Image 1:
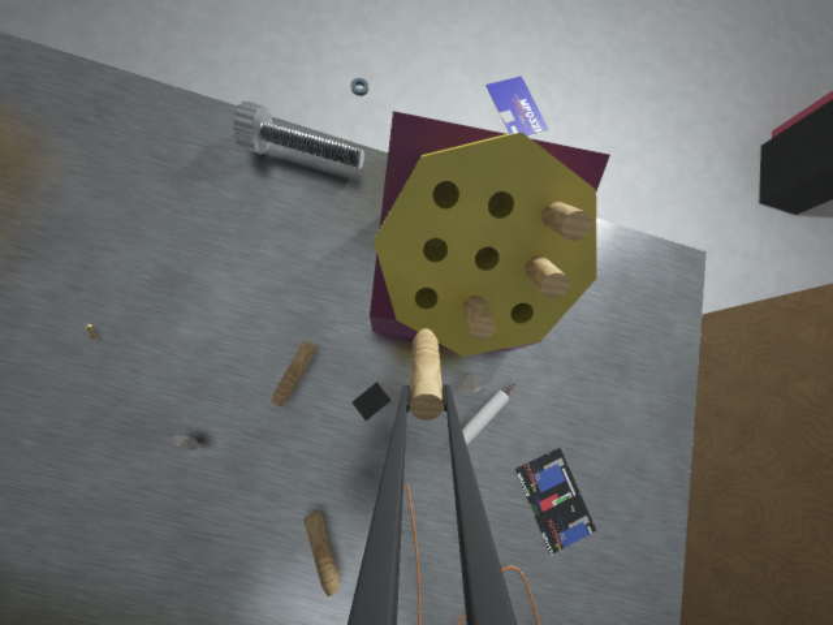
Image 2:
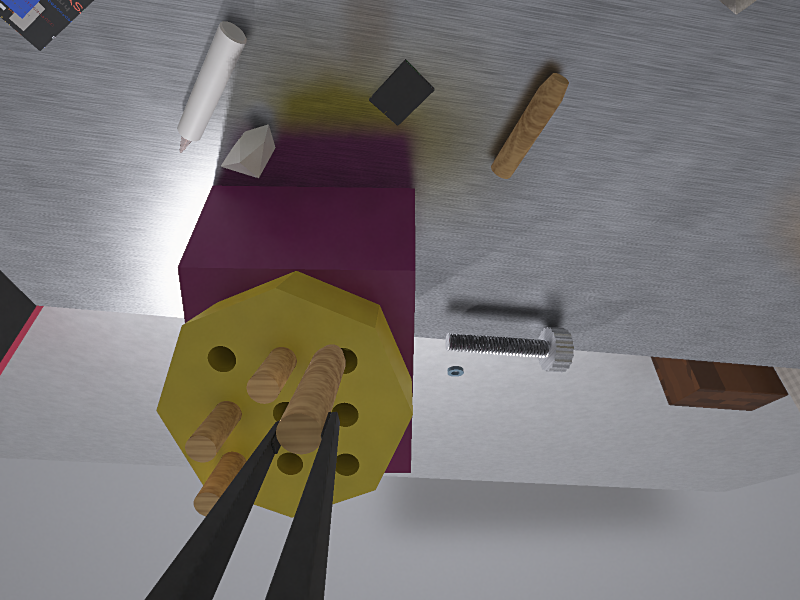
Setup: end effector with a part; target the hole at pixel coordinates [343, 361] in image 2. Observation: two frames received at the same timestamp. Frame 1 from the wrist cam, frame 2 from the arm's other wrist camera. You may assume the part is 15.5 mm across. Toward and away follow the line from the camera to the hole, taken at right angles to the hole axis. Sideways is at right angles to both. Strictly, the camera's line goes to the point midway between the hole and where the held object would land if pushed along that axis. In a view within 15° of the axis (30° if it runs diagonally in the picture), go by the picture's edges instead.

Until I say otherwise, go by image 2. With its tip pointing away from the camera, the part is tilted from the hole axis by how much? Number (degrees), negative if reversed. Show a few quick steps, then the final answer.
Tip at (332, 354)
50 mm back along its center line: (309, 409)
If it were straight, that would be at (309, 409)
The difference has a component of 0.0 px toward the camera
At about 2.4 px/mm, that's 0.0 / 2.4 = 0.0 mm
Its back end leans asin(0.0 / 50) = 0° that way
So: 0
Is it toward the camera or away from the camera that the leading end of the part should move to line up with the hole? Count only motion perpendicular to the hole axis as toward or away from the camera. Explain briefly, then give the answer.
Image 2: tip at (332, 354), hole at (343, 361)
Image 1: tip at (425, 336), hole at (426, 298)
Let g be the gap along the axis, d the offset away from image 2's camera, and s the offset to the right in image 2
s ≈ -6.5 mm
In image 2 it looks -1.3 mm out along the axis: 0.43 g + 0.9 d + 0.03 s = -1.3
In image 1 it looks 23.7 mm out along the axis: 0.39 g - 0.78 d - 0.49 s = 23.7
Solving: g = 25.6 mm, d = -13.5 mm
So: away
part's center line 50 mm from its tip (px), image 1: (426, 385)
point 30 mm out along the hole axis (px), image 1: (427, 318)
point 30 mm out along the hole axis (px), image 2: (334, 386)
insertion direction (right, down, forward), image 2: [0.01, -0.27, 0.96]
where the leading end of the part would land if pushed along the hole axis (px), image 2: (340, 335)
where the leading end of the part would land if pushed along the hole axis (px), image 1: (424, 318)
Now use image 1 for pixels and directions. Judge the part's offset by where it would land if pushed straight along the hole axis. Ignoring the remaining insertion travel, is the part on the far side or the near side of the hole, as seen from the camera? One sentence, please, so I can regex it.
It is on the far side.
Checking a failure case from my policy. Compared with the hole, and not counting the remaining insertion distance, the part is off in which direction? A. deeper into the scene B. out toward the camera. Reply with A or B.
A
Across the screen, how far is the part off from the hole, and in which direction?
1.5 mm to the left
